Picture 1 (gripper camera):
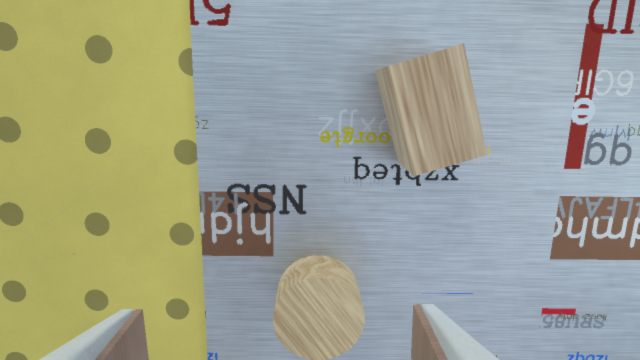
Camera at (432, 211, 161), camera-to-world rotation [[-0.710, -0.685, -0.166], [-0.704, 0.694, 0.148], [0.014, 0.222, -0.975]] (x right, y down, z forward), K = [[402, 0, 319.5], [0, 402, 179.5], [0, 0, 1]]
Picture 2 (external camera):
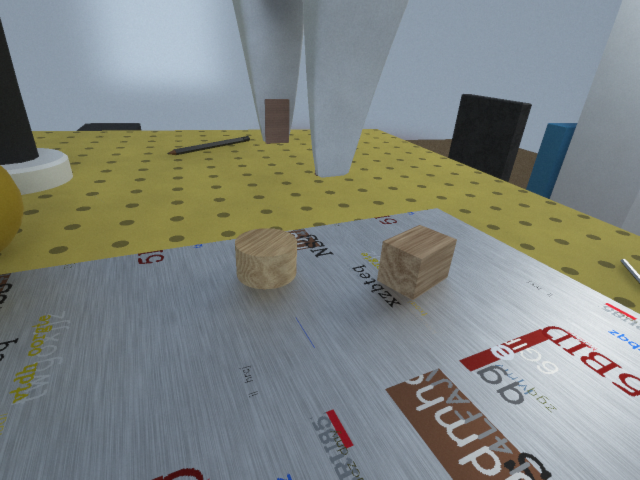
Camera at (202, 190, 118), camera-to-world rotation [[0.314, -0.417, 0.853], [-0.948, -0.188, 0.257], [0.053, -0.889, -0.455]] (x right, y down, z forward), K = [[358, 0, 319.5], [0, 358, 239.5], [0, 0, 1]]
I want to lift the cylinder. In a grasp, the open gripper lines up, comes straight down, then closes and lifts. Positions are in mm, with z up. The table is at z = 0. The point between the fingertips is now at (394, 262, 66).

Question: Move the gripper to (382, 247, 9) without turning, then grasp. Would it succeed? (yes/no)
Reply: no
